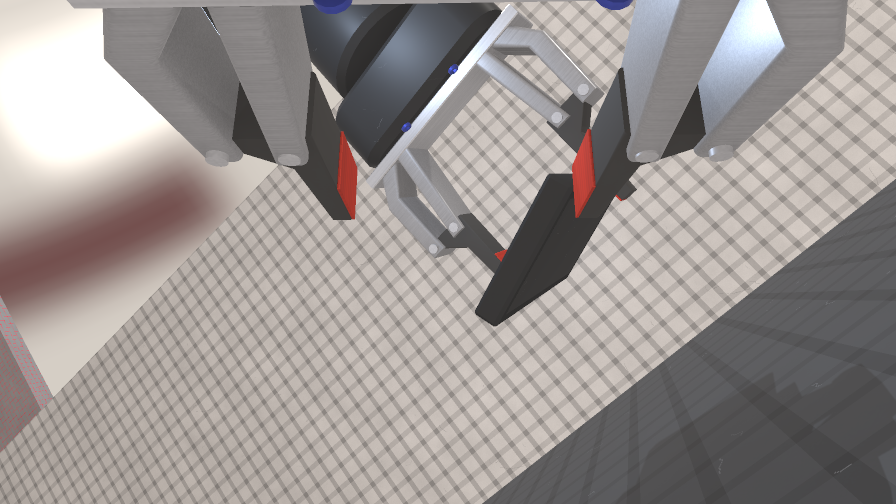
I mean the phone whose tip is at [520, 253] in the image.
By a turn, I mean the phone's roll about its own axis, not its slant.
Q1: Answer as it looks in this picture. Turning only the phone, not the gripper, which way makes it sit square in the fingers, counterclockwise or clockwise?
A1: clockwise
